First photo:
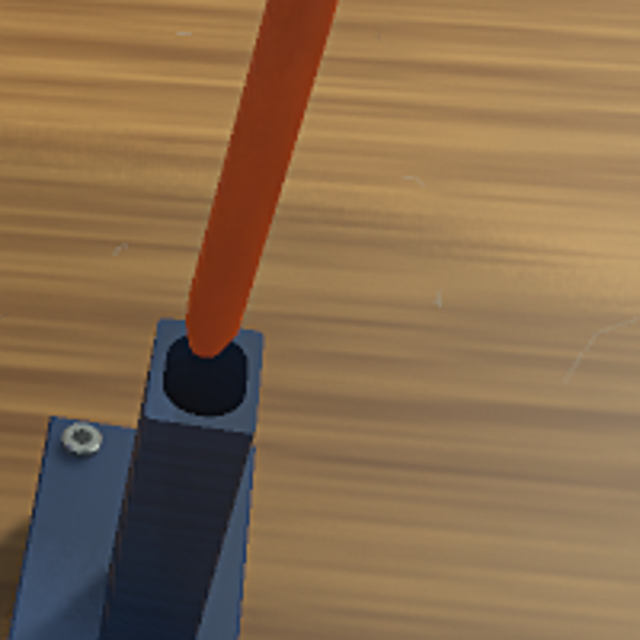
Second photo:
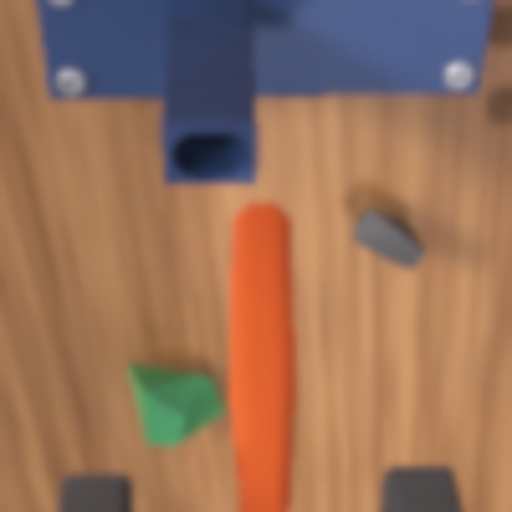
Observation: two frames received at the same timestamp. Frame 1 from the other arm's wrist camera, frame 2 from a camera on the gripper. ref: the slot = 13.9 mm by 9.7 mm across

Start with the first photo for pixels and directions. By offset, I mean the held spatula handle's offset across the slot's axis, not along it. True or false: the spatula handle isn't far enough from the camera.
True
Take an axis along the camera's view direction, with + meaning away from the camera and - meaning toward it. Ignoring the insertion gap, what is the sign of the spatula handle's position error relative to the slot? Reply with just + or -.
-
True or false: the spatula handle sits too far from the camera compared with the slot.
False
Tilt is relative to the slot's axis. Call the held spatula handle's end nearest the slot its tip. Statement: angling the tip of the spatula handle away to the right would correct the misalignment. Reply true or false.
true
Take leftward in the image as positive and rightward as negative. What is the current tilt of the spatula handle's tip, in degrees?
2.0°
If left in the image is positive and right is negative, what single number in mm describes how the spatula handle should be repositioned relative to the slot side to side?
-0.9 mm
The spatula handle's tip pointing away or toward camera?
toward
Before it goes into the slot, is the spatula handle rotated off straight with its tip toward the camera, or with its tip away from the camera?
It's rotated with its tip toward the camera.
